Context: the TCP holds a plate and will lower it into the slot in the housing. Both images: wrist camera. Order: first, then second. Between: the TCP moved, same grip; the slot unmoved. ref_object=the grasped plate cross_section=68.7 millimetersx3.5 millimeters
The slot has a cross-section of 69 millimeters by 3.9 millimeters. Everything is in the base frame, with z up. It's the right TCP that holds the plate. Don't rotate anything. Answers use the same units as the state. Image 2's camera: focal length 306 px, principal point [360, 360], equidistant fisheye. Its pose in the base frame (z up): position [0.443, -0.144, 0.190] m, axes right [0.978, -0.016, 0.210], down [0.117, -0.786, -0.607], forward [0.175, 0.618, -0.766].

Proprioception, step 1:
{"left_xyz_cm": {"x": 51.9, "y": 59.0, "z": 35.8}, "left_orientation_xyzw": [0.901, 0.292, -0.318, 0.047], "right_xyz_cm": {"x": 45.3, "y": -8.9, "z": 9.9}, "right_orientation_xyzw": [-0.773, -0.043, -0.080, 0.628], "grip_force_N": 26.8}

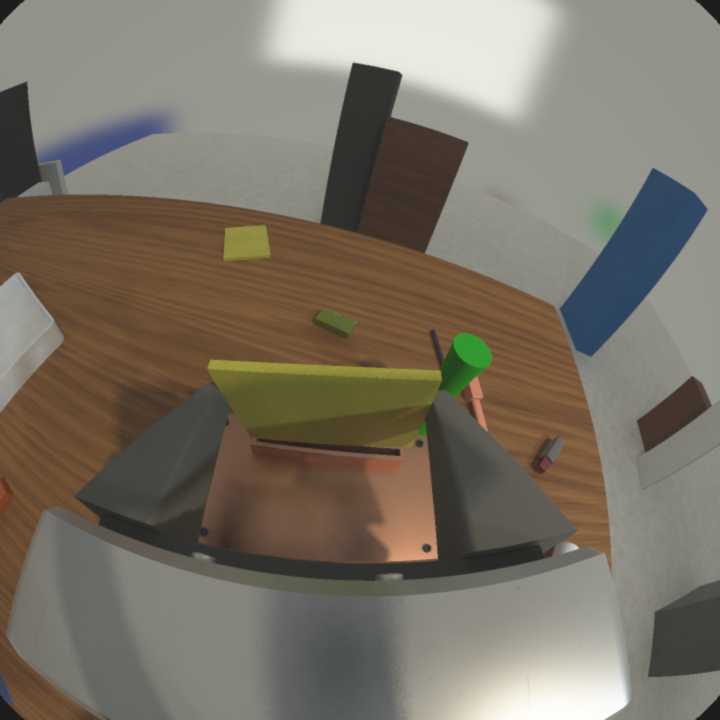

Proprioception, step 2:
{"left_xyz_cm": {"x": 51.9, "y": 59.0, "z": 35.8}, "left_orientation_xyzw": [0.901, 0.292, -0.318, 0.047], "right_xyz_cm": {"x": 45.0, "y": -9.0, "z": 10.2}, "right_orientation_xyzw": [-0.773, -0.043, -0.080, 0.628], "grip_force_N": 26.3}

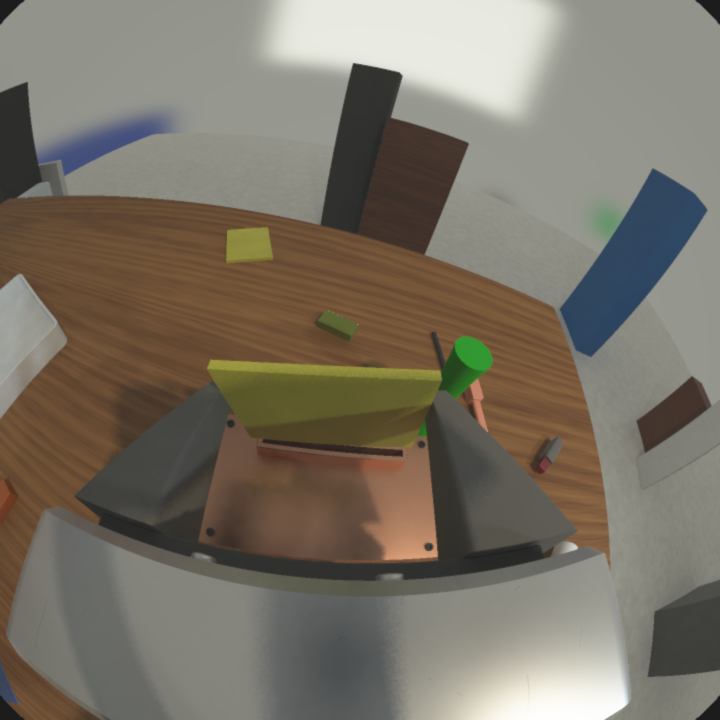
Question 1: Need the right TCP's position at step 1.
{"x": 45.3, "y": -8.9, "z": 9.9}
